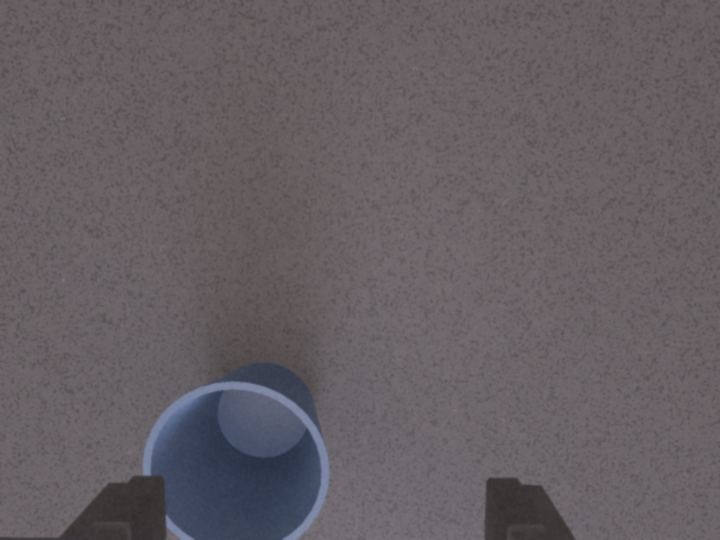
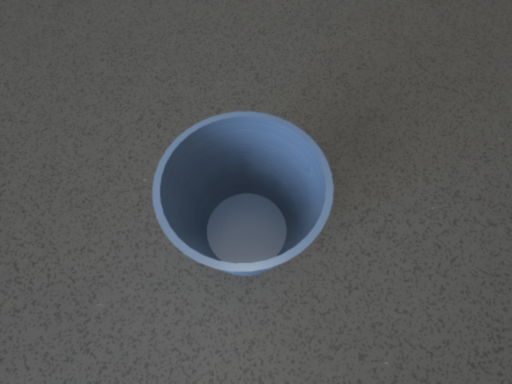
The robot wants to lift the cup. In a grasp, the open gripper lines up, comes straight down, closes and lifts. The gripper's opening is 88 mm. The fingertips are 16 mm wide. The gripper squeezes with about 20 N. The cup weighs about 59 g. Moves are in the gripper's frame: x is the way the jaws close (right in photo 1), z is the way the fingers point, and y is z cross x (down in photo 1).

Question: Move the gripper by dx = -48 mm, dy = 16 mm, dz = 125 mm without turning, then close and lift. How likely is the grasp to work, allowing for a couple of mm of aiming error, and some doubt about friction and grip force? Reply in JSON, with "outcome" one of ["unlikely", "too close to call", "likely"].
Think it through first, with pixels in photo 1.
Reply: Open fingertips: (163, 396) and (334, 397)
Their height above the table: 37 mm
Way in: clear.
The fingers overlap it by 33 mm from their tips.
Width at the pads: 77 mm
Once gripped, the pads press on it about 20° from head-on.
Weight: about 59 g
Center of mass: (253, 435), 24 mm horizontally from the middle of where it's gripped
The pads can hold that.
Answer: {"outcome": "likely"}

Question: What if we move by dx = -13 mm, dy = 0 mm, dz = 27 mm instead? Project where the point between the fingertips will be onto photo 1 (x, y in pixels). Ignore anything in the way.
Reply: (290, 459)

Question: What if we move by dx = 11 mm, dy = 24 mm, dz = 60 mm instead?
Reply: (362, 477)

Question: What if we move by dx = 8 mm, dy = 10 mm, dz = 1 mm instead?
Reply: (355, 537)

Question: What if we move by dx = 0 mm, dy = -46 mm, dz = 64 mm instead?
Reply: (336, 300)

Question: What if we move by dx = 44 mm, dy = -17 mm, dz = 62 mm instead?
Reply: (449, 376)

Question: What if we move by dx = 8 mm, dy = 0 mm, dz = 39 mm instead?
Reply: (355, 443)
